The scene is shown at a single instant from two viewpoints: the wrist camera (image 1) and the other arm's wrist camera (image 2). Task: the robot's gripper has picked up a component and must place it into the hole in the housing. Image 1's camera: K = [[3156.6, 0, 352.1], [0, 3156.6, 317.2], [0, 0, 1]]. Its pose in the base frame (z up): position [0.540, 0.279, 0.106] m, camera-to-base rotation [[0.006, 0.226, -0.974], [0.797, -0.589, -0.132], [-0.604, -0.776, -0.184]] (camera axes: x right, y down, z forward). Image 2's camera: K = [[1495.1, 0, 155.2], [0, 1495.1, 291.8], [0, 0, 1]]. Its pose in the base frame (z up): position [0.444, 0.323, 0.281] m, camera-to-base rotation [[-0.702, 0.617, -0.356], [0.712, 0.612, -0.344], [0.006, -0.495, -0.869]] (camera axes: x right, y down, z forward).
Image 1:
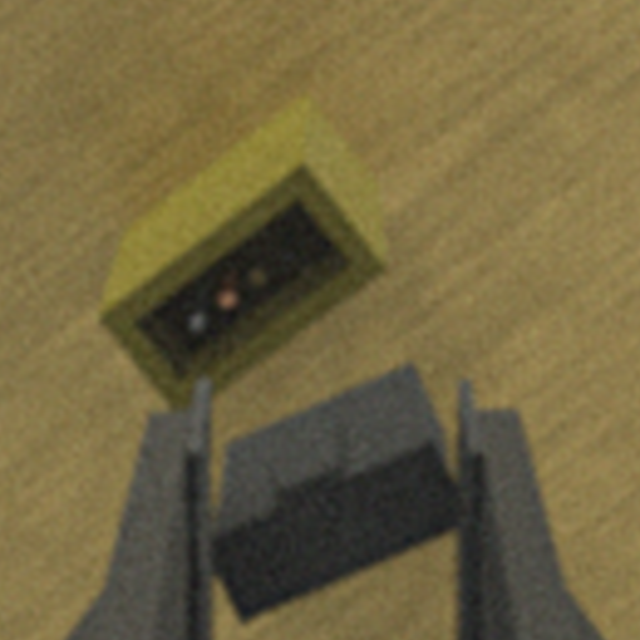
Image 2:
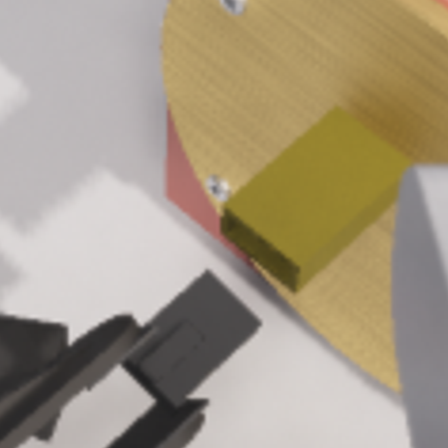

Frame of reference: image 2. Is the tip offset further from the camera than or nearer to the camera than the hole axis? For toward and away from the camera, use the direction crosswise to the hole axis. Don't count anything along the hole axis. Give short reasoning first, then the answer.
Image 2: tip at (233, 299), hole at (258, 249)
Image 1: tip at (335, 435), hole at (241, 293)
Let g be the gap along the axis, d the offset away from image 2's camera, and s the offset downward in image 2
s ≈ 3.3 mm
In image 2 it looks 8.7 mm out along the axis: 0.91 g + 0.42 d = 8.7
In image 1 it looks 8.2 mm out along the axis: 0.22 g + 0.88 d - 0.41 s = 8.2
Solving: g = 5.1 mm, d = 9.6 mm
So: further
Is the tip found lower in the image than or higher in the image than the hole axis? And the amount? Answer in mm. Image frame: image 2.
lower, 3.3 mm
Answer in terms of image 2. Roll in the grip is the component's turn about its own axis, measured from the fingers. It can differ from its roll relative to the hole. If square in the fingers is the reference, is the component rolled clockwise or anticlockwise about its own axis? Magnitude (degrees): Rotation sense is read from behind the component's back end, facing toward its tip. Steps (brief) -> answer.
Across its tip, its midline runs from (205, 272) to (260, 327)
Square in the fingers, that would run from (211, 269) to (254, 330)
So it's rolled about 24° anticlockwise
So: anticlockwise, 24°
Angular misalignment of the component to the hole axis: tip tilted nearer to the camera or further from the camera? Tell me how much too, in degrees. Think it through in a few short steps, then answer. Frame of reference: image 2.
Tip at (233, 299)
20 mm back along its center line: (148, 376)
If it were straight, that would be at (148, 376)
The difference has a component of 0.0 px nearer to the camera
At about 1.97 px/mm, that's 0.0 / 1.97 = 0.0 mm
Its back end leans asin(0.0 / 20) = 0° that way
So: 0°
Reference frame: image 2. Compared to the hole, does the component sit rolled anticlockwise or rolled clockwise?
clockwise
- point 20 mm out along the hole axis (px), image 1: (232, 368)
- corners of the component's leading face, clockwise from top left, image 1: (225, 442), (412, 359), (445, 428), (258, 510)
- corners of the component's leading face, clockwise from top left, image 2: (208, 267), (264, 322), (257, 332), (203, 277)
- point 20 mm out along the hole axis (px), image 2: (172, 327)
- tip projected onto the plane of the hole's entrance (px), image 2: (254, 280)
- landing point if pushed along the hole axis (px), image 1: (335, 414)
